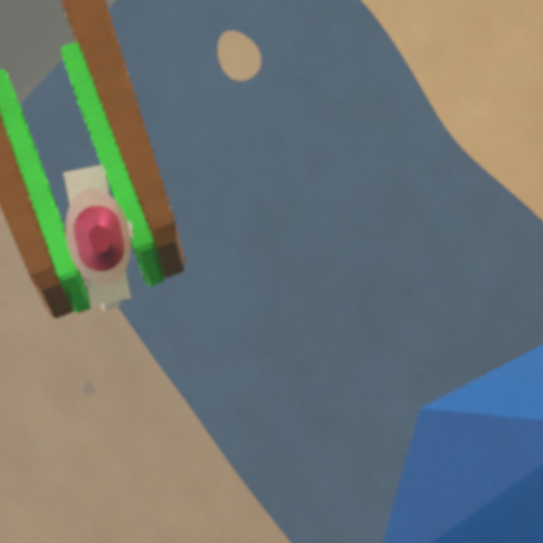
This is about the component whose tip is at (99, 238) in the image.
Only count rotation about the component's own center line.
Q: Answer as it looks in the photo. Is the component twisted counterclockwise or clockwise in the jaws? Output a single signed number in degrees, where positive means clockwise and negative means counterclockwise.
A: 9

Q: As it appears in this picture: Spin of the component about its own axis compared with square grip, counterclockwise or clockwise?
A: Clockwise

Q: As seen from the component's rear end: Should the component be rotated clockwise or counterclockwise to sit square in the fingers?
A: Clockwise
